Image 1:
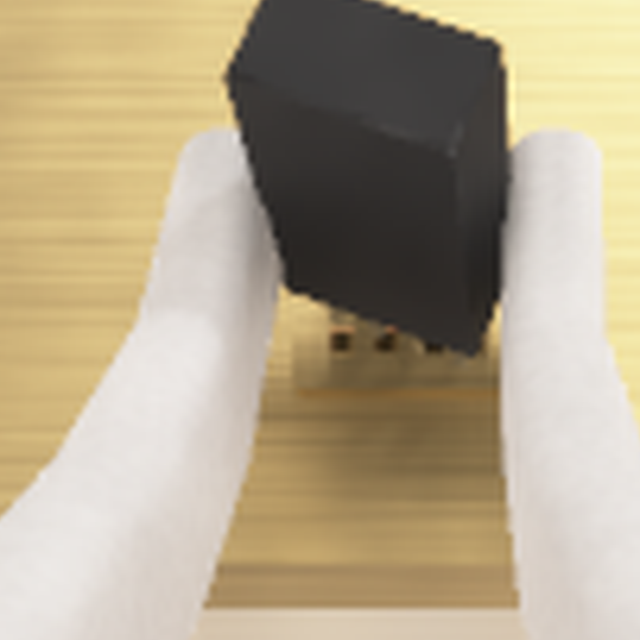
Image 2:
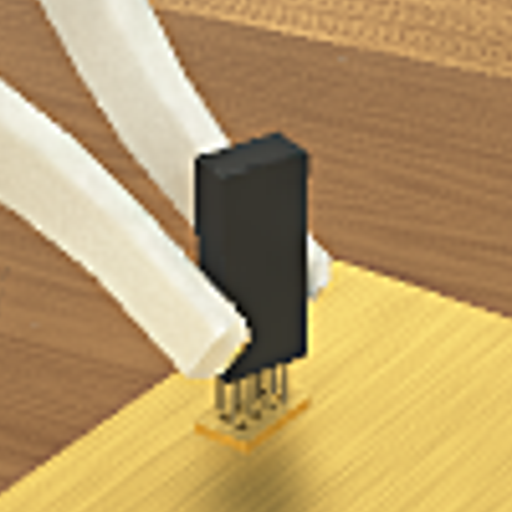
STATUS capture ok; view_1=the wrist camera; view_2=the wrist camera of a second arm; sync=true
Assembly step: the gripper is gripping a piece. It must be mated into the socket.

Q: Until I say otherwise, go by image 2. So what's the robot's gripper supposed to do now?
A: Twist the piece 21 deg counterclockwise, as seen from its rear end. Then push it straight in.
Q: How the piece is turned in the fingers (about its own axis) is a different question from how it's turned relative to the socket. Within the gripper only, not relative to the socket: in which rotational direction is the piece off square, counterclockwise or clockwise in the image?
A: Clockwise
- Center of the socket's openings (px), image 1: (409, 321)
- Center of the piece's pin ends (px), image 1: (408, 320)
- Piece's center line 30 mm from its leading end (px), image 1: (368, 85)
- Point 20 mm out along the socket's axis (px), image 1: (384, 177)
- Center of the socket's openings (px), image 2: (252, 407)
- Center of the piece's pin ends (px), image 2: (253, 406)
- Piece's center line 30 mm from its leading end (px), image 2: (251, 177)
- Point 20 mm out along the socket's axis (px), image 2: (251, 258)
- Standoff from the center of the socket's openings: 0.2 mm
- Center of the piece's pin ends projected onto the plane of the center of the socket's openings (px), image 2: (253, 407)
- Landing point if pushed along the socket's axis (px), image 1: (408, 320)
